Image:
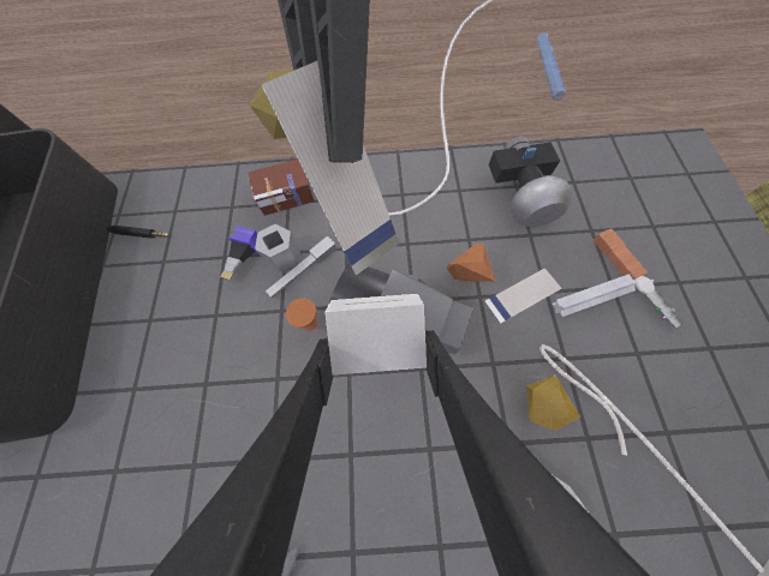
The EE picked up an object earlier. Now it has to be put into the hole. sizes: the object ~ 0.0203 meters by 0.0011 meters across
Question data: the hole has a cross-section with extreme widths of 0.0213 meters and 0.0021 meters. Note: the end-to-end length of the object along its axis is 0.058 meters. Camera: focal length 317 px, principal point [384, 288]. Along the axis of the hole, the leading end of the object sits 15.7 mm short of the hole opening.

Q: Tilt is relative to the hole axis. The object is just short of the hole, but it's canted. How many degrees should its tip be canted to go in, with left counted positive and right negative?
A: +16°
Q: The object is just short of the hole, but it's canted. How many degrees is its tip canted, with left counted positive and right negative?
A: -16°
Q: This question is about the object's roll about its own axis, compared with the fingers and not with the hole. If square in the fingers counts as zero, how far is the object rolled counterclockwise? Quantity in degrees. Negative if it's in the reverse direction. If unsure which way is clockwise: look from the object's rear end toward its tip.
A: -2
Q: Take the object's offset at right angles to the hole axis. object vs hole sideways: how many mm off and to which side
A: 2 mm, right
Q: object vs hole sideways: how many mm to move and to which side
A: 2 mm, left
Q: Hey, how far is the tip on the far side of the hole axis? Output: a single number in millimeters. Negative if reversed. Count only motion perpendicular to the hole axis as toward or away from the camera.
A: 0
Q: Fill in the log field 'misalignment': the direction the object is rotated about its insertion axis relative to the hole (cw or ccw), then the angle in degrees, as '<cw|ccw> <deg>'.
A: ccw 32
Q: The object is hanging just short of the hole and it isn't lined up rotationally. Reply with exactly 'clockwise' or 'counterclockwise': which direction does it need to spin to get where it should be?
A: clockwise
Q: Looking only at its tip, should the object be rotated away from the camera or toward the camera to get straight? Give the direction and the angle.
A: Toward the camera, 24°
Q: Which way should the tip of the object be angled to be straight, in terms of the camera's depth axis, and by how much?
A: Toward the camera, 24°
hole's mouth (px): [374, 301]
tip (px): [377, 258]
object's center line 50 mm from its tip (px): [312, 105]
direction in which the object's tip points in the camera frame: [0.33, 0.75, 0.58]
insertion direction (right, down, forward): [0.07, 0.97, 0.22]
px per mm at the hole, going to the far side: 0.7
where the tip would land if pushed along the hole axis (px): [380, 301]
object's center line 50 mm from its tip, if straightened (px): [365, 102]
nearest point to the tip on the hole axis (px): [371, 258]
